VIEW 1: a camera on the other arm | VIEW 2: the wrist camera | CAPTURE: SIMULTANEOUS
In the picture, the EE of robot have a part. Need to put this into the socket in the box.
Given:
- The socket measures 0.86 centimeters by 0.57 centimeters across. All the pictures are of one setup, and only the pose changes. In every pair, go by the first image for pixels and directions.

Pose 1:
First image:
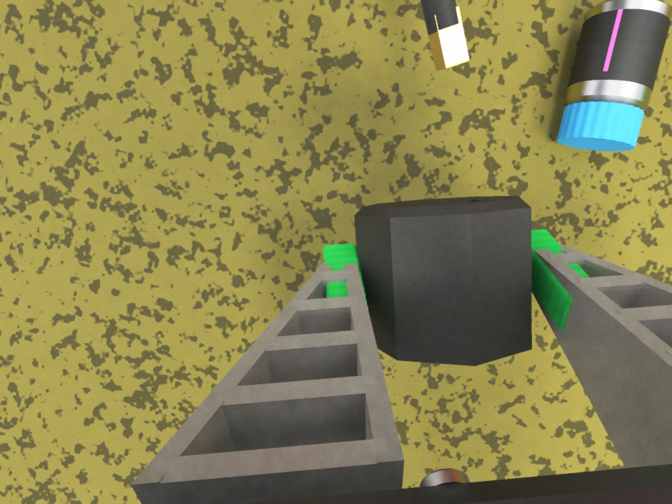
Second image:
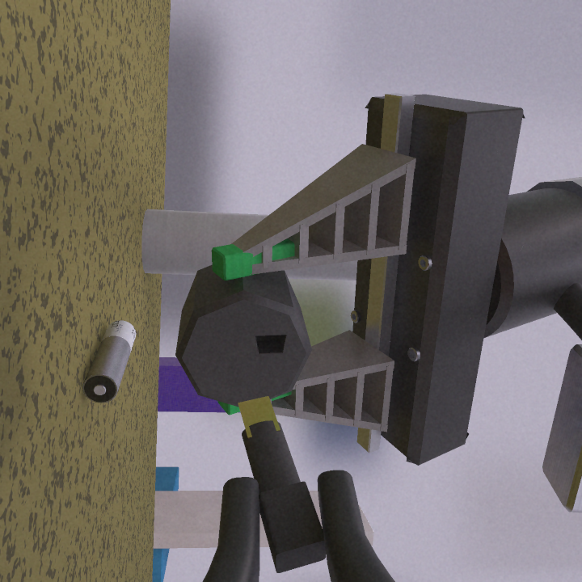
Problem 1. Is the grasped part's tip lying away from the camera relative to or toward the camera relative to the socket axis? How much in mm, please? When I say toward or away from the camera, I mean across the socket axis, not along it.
Away, 5.8 mm

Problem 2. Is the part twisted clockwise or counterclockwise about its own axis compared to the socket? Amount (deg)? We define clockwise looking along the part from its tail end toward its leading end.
Counterclockwise, 4°

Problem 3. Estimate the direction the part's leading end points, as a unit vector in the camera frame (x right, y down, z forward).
[0.31, 0.89, 0.34]

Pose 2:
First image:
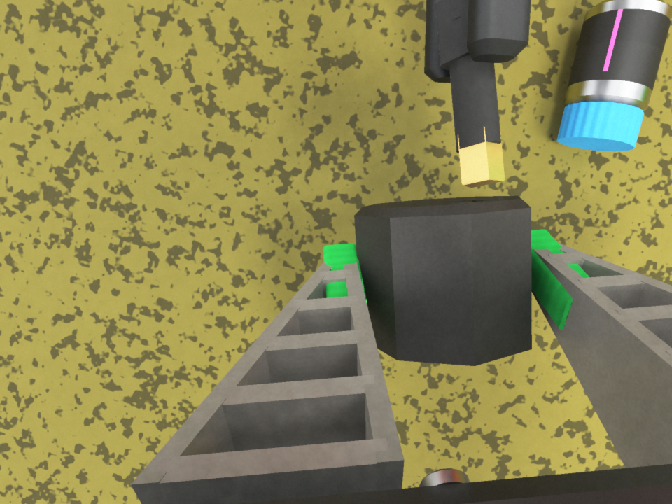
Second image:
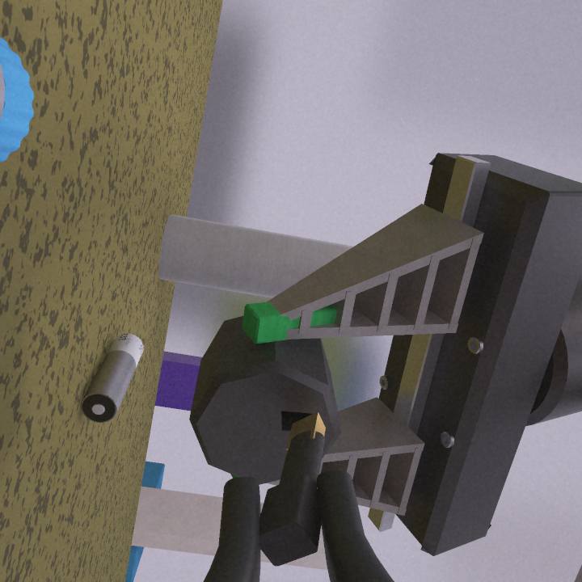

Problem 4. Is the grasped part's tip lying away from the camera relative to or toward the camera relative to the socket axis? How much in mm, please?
Toward, 2.0 mm

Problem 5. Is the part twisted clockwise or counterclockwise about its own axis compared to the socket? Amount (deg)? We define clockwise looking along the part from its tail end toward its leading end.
Counterclockwise, 41°

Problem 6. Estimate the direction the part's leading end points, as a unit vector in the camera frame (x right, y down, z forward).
[0.07, 1.00, -0.05]

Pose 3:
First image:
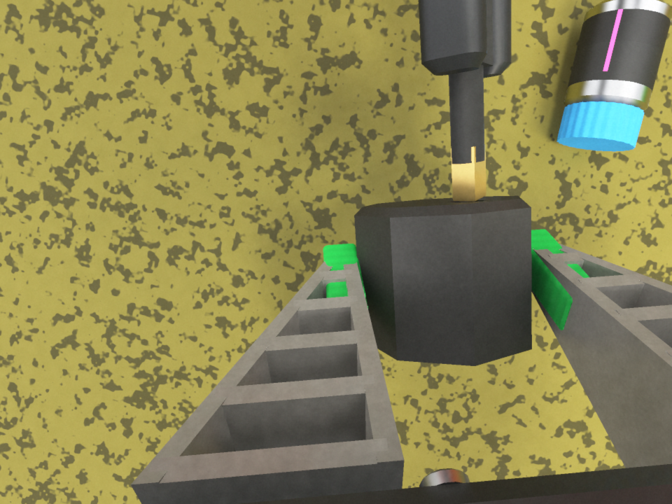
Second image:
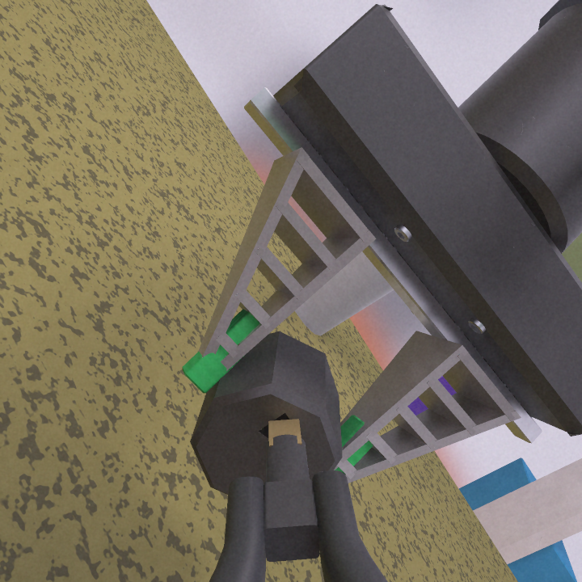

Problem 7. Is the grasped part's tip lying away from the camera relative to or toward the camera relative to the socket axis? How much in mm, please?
Toward, 1.7 mm

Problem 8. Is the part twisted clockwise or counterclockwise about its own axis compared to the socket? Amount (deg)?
Clockwise, 37°

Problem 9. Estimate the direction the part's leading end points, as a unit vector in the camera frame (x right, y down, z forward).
[0.10, 0.97, 0.24]

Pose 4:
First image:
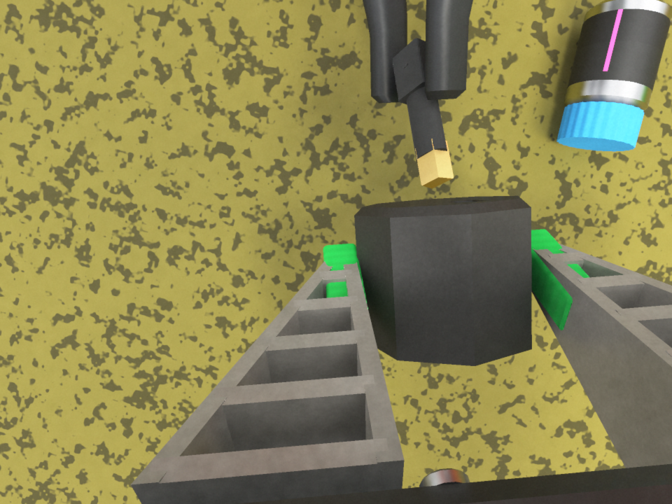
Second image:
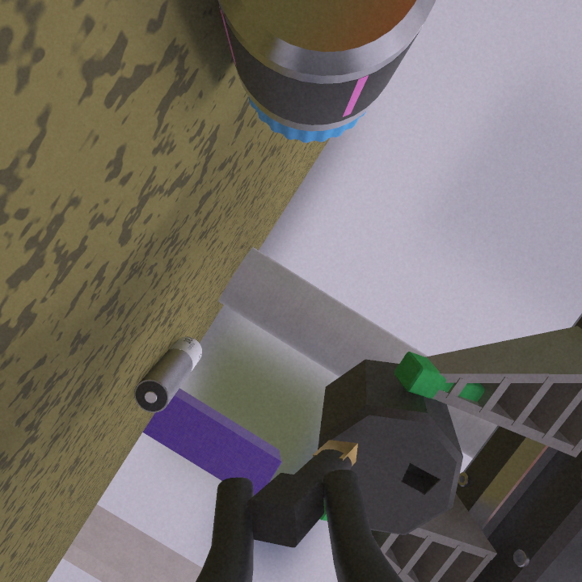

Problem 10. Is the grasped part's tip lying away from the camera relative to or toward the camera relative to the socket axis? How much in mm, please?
Away, 20.3 mm

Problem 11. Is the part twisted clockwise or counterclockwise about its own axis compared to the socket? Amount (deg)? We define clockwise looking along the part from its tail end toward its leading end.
Counterclockwise, 34°

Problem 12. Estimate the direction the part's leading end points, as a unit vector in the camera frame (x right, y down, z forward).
[0.11, 0.97, -0.23]

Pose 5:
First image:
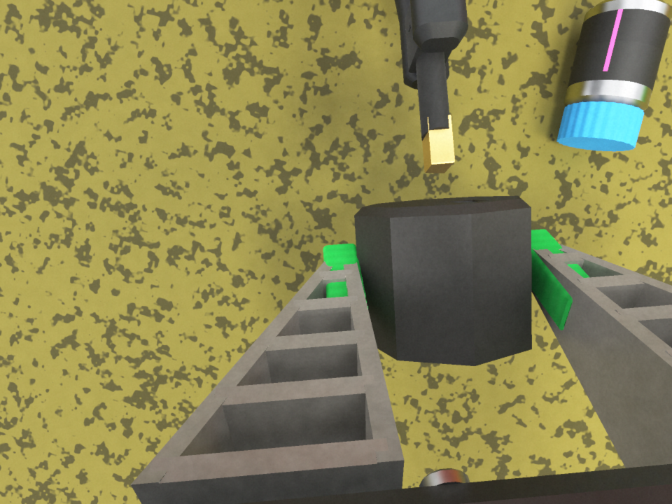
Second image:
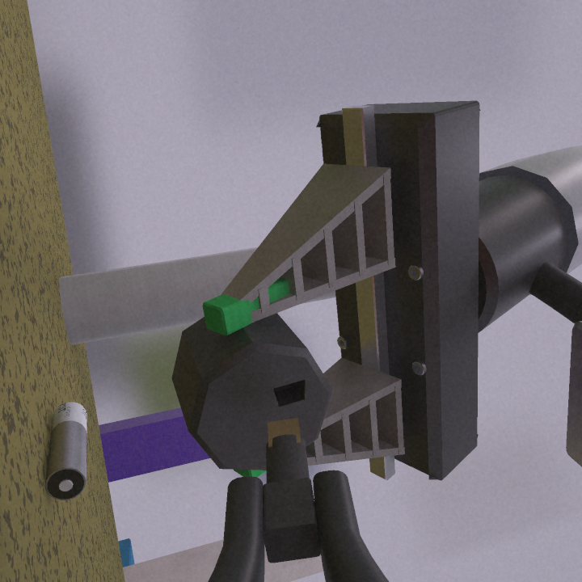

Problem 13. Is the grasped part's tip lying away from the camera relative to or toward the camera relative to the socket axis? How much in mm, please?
Away, 3.2 mm

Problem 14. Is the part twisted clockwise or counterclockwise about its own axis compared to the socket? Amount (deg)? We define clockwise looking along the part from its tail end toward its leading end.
Counterclockwise, 1°

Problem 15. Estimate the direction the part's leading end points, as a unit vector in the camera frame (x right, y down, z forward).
[0.05, 0.99, -0.14]
